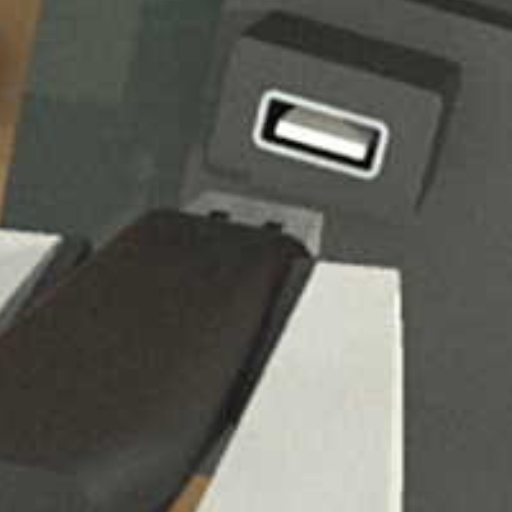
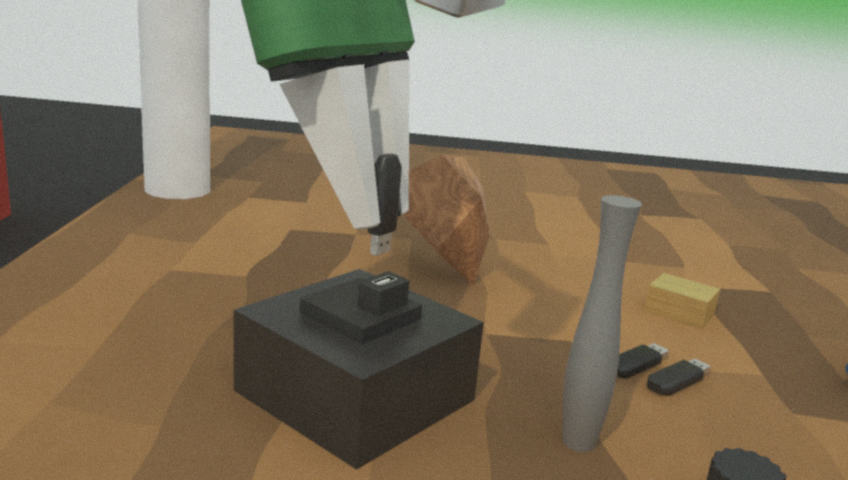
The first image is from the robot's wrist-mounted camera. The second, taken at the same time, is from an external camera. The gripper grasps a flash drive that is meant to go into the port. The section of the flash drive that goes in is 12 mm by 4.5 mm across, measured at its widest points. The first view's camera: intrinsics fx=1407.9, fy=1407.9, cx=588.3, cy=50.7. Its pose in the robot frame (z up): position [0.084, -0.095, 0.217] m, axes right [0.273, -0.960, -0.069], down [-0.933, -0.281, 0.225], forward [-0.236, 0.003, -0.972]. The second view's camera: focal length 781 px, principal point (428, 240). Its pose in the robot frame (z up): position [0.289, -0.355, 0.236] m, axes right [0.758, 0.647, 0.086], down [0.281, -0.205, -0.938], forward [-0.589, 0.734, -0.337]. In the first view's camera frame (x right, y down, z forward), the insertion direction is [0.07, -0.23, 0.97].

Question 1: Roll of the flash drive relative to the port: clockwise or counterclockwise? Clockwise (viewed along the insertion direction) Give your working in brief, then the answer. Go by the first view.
Across its leading end, its midline runs from (203, 210) to (321, 233)
Matched to the port, that would run from (204, 204) to (320, 239)
So it's rolled about 6° counterclockwise
=> Counterclockwise
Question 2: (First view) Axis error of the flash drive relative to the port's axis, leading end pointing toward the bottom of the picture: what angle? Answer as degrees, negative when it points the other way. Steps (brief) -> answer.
Leading end at (262, 222)
50 mm back along its center line: (24, 481)
If it were straight, that would be at (33, 488)
The difference has a component of 6.8 px toward the top of the picture
At about 14.11 px/mm, that's 6.8 / 14.11 = 0.5 mm
Its tail end leans asin(0.5 / 50) = 1° that way, so its leading end points toward the bottom of the picture
=> 1
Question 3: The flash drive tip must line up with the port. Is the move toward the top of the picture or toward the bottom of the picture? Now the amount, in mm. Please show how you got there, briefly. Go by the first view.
Leading end at (262, 222), port at (320, 134)
Gap along the axis ≈ 14.1 mm
Pushed straight in, it lands at (300, 177)
Its miss has a component of 43.5 px toward the bottom of the picture
Scale that way ≈ 8.86 px/mm
Offset = 43.5 / 8.86 = 4.9 mm
=> Up, 4.9 mm
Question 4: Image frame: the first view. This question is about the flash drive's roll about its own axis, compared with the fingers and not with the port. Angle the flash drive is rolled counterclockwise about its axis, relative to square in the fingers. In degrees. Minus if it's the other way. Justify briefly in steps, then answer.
Across its leading end, its midline runs from (203, 210) to (321, 233)
Square in the fingers, that would run from (202, 216) to (321, 227)
So it's rolled about 6° clockwise
=> -6
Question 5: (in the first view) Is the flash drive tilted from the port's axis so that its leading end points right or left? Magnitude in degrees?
Right, 1°
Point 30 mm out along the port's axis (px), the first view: (232, 232)
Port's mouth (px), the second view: (384, 280)
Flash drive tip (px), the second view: (380, 252)
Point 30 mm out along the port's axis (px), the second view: (388, 227)
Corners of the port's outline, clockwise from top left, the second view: (372, 281), (389, 276), (396, 279), (379, 284)
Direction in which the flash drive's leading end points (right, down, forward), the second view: [-0.10, 0.94, 0.33]
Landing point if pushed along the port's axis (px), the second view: (378, 276)
